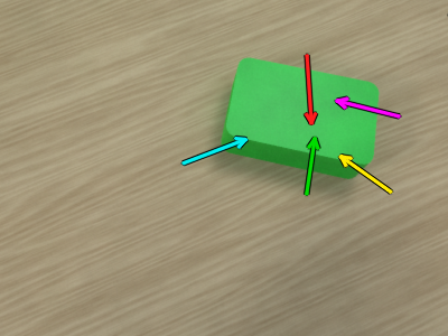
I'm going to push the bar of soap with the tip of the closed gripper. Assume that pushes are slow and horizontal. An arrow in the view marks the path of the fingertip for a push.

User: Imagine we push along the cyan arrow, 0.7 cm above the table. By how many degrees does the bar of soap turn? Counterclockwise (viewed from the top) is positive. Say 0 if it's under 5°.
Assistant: 0
